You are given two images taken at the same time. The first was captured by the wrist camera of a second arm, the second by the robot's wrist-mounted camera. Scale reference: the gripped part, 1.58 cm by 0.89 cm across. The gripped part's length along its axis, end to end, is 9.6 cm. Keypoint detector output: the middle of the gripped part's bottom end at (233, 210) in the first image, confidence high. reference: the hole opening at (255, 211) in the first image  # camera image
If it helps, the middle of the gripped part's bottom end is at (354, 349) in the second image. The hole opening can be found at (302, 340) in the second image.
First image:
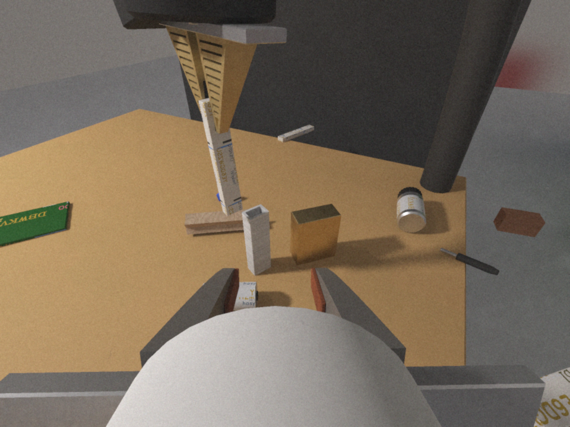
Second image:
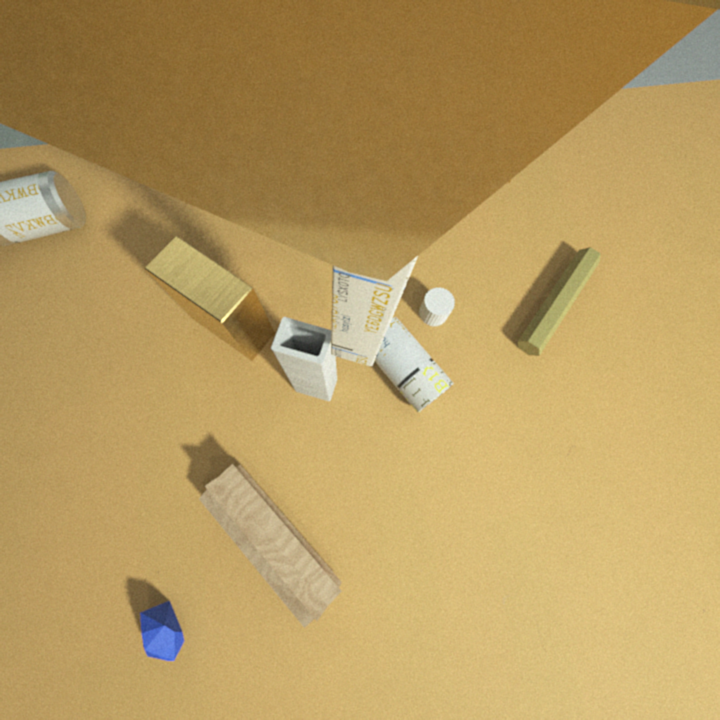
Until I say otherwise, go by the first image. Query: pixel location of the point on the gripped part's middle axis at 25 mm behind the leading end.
(228, 187)
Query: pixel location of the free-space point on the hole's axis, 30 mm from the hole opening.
(253, 184)
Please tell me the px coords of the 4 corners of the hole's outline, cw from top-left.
(244, 212), (259, 206), (265, 211), (250, 217)
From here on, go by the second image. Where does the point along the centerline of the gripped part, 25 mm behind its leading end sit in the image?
(359, 325)
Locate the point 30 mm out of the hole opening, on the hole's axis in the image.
(293, 308)
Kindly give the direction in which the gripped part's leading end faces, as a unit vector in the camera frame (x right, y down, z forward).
[-0.08, 0.27, 0.96]
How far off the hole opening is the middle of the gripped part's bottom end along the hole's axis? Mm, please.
10.5 mm
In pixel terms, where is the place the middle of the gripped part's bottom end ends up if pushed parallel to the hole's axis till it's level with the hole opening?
(353, 358)
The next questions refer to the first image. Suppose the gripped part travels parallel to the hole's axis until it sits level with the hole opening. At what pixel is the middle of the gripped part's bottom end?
(234, 219)
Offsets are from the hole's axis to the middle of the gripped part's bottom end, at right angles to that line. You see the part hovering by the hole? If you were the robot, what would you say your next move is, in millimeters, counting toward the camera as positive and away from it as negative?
-8.6 mm
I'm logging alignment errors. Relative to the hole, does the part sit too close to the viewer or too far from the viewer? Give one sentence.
It sits too close to the viewer.
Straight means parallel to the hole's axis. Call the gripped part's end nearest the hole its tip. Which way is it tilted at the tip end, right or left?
right
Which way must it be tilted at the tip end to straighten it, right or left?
left
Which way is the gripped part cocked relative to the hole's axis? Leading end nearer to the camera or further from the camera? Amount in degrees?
0.7° further
